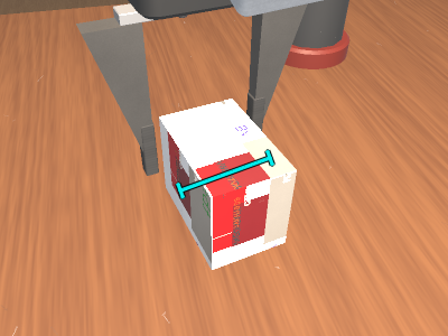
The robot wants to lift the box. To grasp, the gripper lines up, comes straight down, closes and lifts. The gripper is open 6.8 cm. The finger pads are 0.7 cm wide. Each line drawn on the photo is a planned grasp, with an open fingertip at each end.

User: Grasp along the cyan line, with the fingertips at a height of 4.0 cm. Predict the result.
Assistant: It's held firmly, and lifts cleanly.
